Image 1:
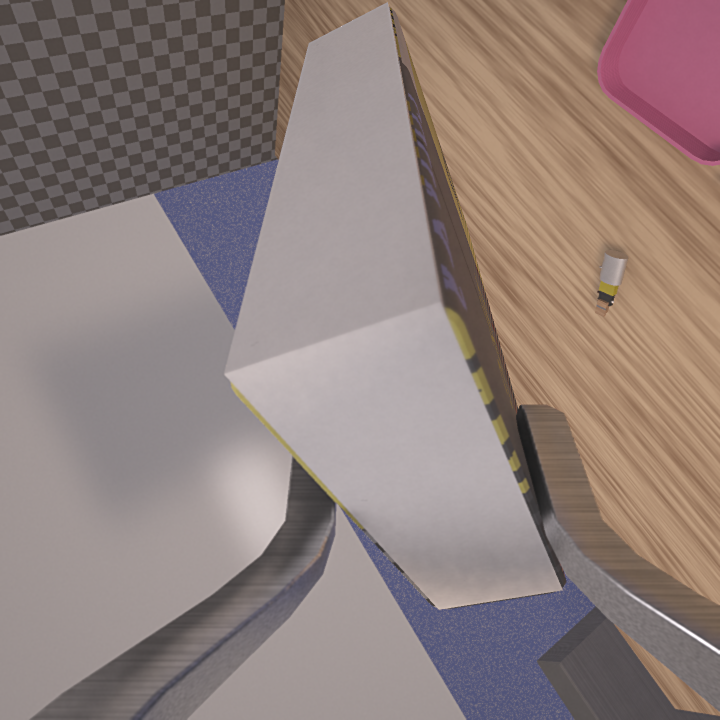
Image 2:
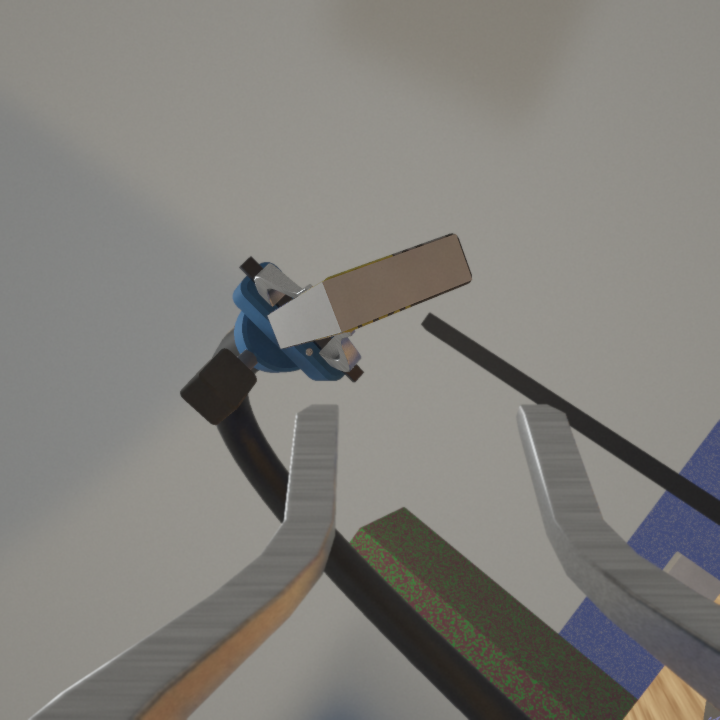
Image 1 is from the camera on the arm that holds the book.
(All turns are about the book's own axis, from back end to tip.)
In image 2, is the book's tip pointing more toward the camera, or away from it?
Toward

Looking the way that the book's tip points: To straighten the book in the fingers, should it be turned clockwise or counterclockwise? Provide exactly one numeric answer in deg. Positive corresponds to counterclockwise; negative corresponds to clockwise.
-24

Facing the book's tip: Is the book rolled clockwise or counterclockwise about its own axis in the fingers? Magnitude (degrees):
Clockwise, 24°

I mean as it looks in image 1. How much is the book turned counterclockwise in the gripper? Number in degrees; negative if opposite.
24
